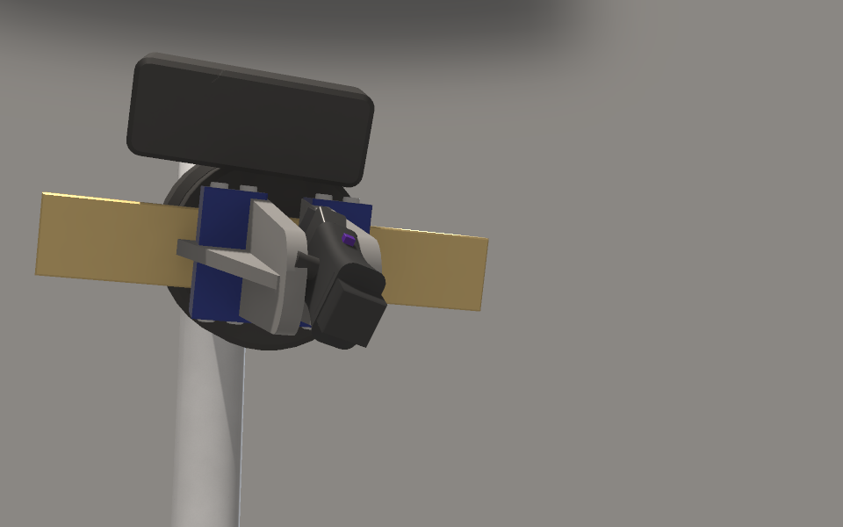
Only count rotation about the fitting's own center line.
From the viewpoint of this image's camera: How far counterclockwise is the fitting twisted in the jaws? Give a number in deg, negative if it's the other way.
-16.6

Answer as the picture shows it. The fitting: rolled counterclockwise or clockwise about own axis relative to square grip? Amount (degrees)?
clockwise, 16.6 degrees

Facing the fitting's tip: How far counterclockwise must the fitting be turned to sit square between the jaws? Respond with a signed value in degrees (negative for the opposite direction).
16.6

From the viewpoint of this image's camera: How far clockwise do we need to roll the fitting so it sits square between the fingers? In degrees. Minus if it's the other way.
-16.6
